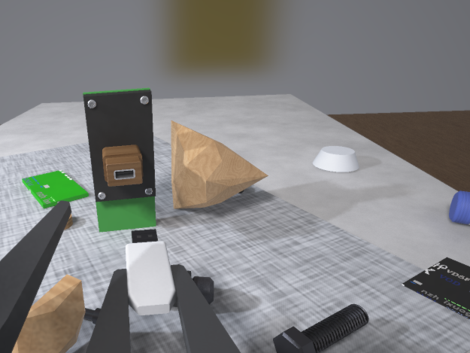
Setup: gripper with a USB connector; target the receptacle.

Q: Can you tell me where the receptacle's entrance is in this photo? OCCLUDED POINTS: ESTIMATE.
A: [124, 174]

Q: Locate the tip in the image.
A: [143, 233]

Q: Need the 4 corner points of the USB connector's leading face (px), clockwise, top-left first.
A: [131, 230], [156, 228], [156, 236], [131, 238]

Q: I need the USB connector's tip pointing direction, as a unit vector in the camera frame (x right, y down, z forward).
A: [-0.07, -0.48, 0.87]

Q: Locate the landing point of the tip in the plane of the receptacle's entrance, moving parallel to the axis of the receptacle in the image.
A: [130, 177]

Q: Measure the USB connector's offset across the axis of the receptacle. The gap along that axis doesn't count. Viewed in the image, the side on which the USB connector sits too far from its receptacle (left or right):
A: Right

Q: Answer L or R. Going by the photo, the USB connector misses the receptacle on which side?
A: R

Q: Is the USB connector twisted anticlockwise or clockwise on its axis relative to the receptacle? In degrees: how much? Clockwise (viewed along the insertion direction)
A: 0 degrees

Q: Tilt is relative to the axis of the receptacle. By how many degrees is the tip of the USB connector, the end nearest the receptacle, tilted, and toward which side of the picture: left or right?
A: 3° to the right

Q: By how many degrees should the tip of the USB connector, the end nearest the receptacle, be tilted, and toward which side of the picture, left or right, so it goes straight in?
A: 3° to the left

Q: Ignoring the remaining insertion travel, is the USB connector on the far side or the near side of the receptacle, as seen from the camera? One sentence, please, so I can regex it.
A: It is on the far side.

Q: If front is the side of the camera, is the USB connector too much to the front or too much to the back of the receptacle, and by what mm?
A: Too much to the back, 2.9 mm.

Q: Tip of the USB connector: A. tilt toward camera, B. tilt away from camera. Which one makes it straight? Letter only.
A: B

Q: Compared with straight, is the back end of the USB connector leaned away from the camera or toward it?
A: Away from the camera
